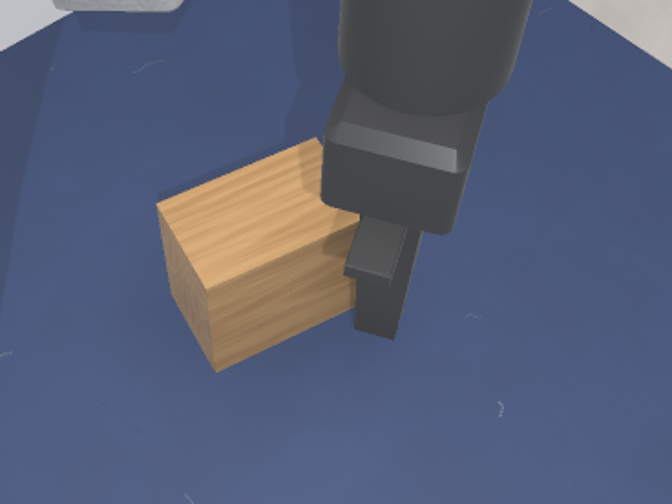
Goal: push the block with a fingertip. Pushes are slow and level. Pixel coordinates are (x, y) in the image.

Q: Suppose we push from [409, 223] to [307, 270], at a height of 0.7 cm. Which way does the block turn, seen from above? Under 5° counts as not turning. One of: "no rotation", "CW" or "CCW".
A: no rotation
